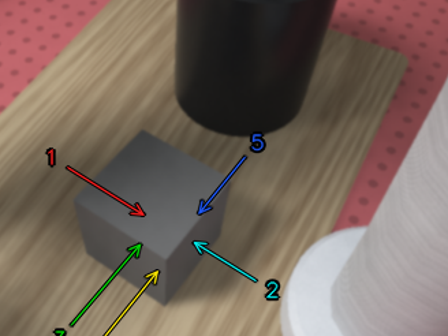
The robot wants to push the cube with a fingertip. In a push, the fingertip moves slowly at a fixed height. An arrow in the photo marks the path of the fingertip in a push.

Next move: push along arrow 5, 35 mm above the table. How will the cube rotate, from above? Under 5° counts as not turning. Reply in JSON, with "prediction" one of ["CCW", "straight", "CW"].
{"prediction": "CW"}
